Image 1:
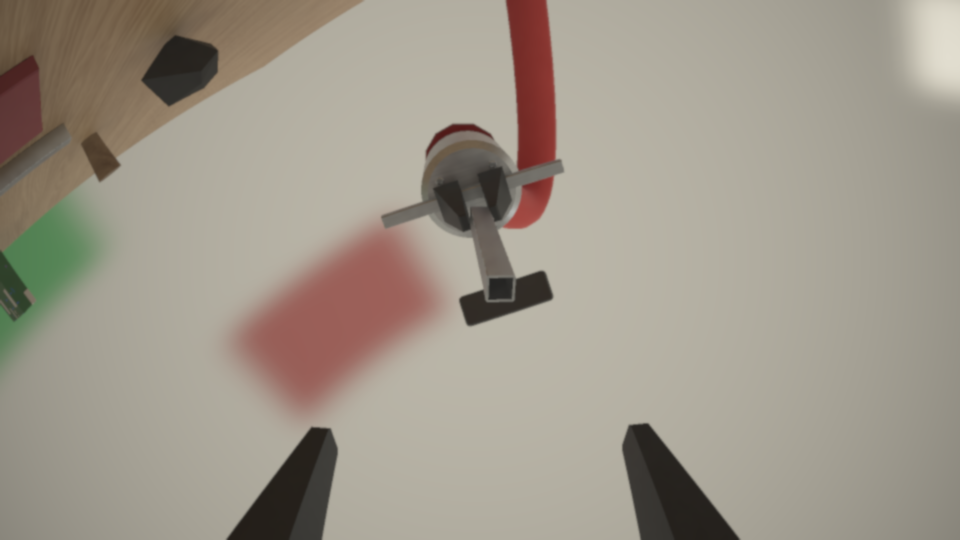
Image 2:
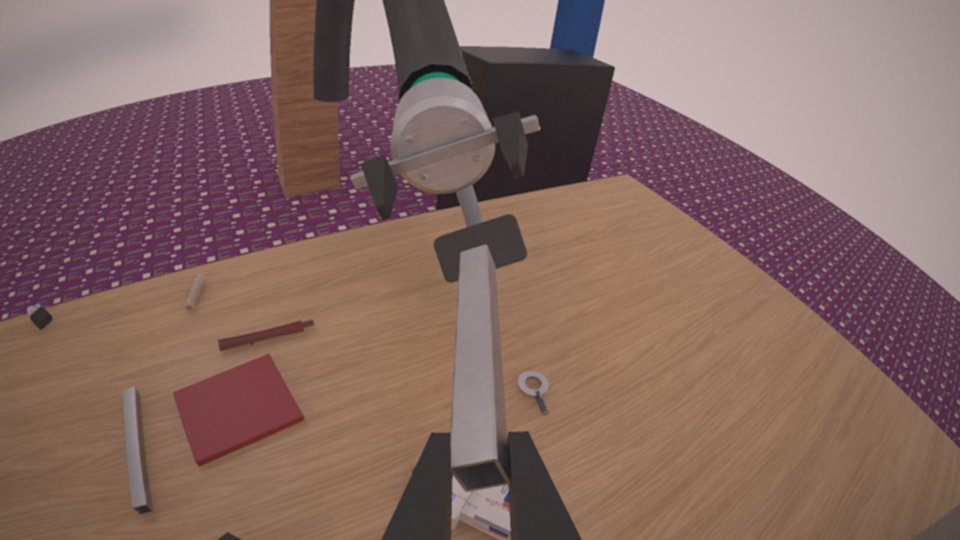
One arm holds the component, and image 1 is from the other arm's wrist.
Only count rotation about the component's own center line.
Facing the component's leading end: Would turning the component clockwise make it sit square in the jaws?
No
